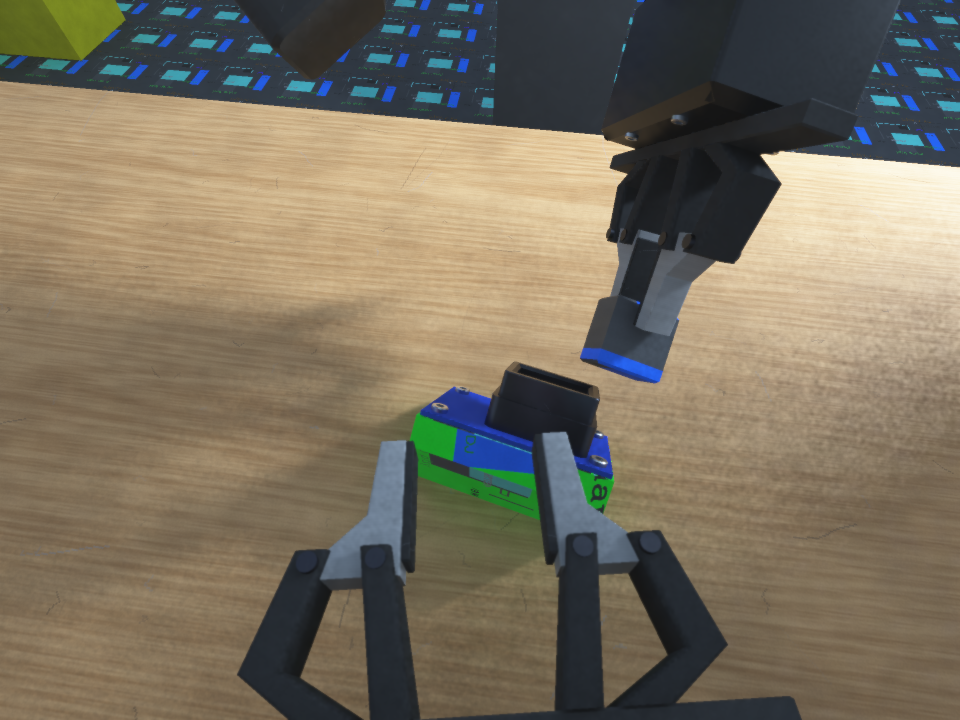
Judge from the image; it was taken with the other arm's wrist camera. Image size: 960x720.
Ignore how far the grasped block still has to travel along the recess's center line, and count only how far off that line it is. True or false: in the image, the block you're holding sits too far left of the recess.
False

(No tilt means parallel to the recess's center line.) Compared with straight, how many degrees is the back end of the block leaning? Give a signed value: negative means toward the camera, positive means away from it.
+12.8°
